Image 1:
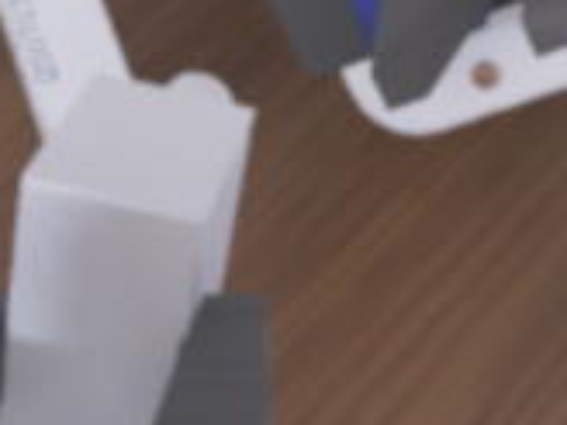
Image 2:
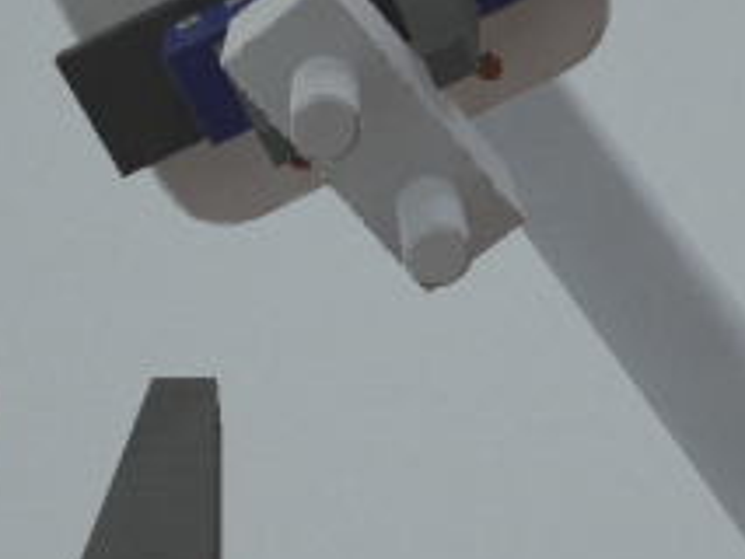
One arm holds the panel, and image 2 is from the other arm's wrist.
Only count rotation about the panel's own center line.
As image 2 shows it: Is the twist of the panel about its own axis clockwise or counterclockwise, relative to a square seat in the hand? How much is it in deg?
14.2° counterclockwise
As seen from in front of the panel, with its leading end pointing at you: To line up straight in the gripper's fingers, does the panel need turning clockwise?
Yes
